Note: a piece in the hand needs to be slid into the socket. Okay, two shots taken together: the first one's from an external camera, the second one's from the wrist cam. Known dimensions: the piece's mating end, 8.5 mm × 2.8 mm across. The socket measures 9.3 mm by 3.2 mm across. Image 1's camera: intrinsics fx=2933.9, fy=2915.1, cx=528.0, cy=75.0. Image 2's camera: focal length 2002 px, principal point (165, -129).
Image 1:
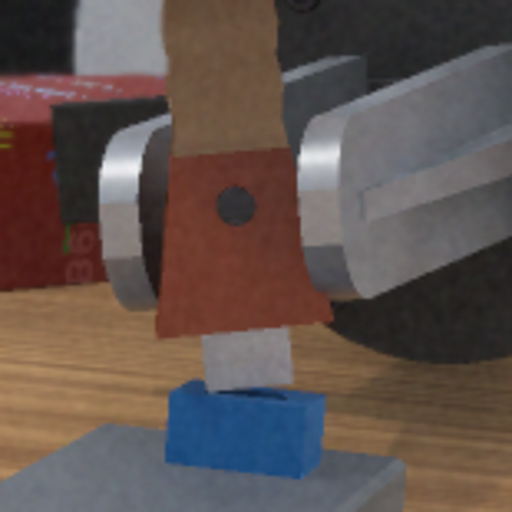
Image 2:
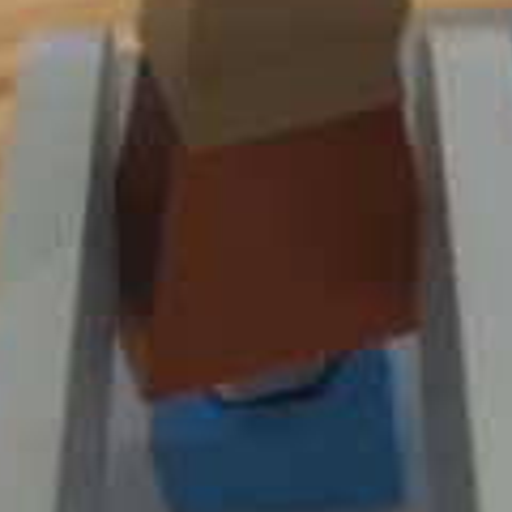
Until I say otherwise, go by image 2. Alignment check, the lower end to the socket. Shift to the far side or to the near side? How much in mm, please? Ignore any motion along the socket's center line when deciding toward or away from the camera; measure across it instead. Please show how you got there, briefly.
Image 2: lower end at (267, 373), socket at (269, 381)
Image 1: lower end at (249, 386), socket at (248, 393)
Let g be the gap along the axis, d the offset away from image 2's camera, and s the offset to the right in image 2
s ≈ 0.0 mm
In image 2 it looks 0.4 mm out along the axis: 0.64 g + 0.77 d = 0.4
In image 1 it looks 0.7 mm out along the axis: 0.98 g - 0.19 d + 0.01 s = 0.7
Solving: g = 0.7 mm, d = -0.1 mm
=> far side, 0.1 mm
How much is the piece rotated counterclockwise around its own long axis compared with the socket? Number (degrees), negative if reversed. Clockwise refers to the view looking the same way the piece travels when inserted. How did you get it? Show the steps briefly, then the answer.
Across its lower end, its midline runs from (199, 392) to (334, 355)
Matched to the socket, that would run from (195, 373) to (339, 374)
So it's rolled about 19° counterclockwise
=> +19
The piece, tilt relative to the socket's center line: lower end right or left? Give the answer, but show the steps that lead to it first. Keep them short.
Lower end at (267, 373)
20 mm back along its center line: (267, 116)
If it were straight, that would be at (203, 119)
The difference has a component of 62.7 px right
At about 19.73 px/mm, that's 62.7 / 19.73 = 3.2 mm
Its upper end leans asin(3.2 / 20) = 9° that way, so its lower end points left
=> left
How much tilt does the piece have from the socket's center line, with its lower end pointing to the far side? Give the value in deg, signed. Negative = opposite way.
+2
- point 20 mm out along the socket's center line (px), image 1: (263, 192)
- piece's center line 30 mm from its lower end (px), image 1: (223, 83)
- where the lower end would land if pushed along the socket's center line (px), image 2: (269, 381)
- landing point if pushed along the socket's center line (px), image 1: (248, 393)
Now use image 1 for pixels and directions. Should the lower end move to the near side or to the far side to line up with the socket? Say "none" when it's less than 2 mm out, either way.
none
